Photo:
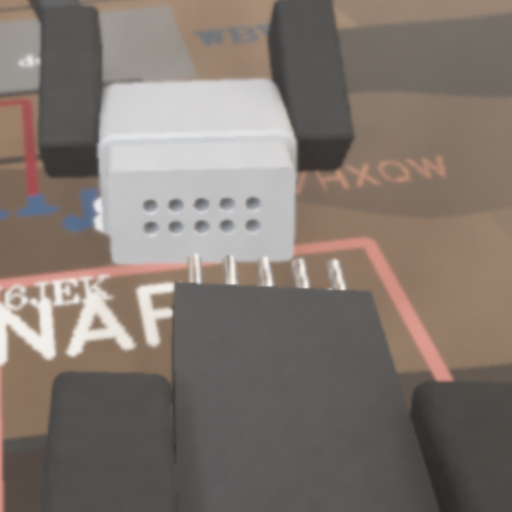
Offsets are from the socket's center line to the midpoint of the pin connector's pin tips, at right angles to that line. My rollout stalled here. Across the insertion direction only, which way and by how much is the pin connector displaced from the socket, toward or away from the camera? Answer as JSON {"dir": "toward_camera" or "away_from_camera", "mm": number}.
{"dir": "toward_camera", "mm": 11.7}
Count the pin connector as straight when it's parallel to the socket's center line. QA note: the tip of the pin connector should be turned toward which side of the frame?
Left
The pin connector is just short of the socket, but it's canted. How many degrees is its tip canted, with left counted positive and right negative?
-2°
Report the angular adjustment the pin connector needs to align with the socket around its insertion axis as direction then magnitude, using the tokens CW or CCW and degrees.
CCW 3
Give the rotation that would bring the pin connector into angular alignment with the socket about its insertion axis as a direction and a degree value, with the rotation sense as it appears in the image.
anticlockwise 3 deg
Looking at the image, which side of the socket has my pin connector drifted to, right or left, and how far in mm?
Right, 5.9 mm
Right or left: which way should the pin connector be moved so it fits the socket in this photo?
left
